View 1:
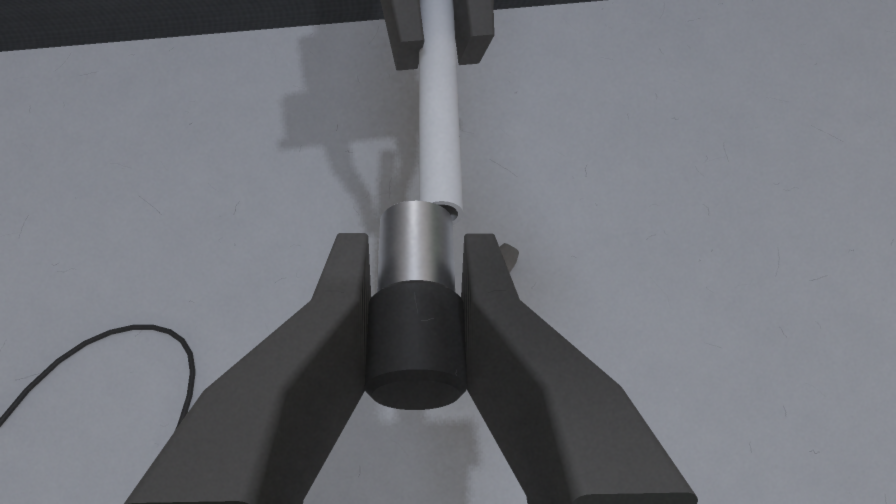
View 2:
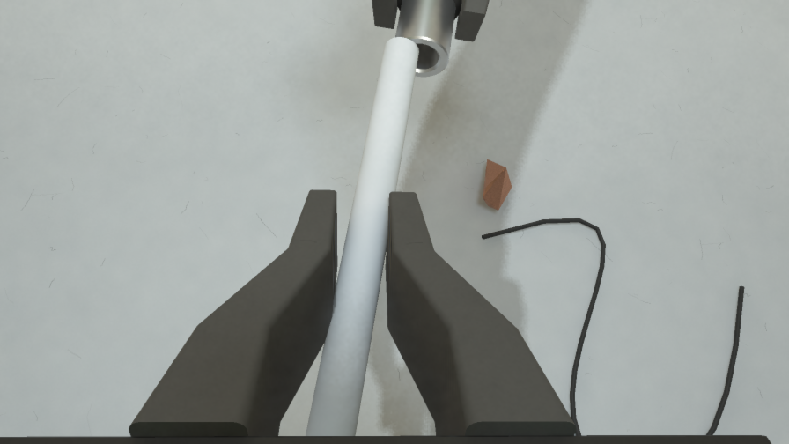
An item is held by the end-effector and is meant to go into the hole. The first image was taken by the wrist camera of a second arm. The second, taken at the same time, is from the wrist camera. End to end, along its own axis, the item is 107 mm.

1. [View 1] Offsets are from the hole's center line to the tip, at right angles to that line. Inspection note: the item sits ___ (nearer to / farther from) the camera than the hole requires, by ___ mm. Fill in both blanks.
Nearer to, 2.1 mm
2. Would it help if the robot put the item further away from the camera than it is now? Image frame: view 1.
Yes
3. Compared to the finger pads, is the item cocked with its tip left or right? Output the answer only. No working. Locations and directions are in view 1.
left
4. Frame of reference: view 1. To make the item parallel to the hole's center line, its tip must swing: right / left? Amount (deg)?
0°
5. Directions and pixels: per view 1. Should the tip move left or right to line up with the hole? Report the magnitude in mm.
left, 5.3 mm
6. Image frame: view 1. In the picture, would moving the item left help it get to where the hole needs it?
Yes
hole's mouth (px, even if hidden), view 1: (416,221)
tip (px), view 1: (441,214)
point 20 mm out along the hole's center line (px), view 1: (416,150)
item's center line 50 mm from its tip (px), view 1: (437,53)
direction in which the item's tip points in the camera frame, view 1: [0.02, 0.85, -0.53]
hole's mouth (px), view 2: (420,58)
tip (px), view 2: (401,50)
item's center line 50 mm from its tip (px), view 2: (370,217)
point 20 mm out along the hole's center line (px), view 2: (410,119)
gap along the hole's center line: 0.2 mm
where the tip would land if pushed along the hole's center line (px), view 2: (401,49)
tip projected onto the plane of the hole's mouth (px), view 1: (441,215)
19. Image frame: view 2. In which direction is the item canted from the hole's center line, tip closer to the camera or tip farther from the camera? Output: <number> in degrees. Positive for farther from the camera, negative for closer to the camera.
0
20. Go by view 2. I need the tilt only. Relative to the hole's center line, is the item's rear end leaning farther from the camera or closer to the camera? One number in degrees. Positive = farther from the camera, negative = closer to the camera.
0
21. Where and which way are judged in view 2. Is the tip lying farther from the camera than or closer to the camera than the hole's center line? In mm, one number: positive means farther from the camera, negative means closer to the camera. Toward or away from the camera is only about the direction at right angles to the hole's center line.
-2.1
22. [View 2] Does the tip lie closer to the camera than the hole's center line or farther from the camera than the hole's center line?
closer
